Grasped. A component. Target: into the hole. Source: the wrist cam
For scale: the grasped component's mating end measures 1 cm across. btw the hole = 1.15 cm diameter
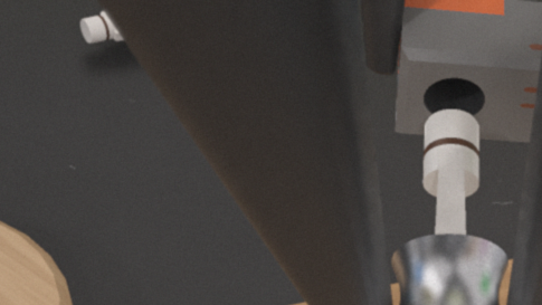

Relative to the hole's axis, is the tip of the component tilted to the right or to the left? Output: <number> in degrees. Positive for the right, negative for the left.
0
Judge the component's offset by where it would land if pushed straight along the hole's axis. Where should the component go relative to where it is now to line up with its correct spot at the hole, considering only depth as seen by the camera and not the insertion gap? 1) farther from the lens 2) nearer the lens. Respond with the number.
1
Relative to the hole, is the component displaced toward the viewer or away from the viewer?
Toward the viewer
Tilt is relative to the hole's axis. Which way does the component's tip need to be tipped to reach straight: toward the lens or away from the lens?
Away from the lens, by 3°.
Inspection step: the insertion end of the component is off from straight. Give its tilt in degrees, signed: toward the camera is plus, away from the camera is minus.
3°
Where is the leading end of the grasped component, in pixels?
[451, 125]
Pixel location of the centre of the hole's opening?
[454, 99]
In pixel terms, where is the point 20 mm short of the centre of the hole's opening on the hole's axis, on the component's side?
[453, 184]
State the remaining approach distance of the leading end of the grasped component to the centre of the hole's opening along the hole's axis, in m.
0.0079 m
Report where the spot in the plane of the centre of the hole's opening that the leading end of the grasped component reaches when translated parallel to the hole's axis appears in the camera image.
[452, 93]
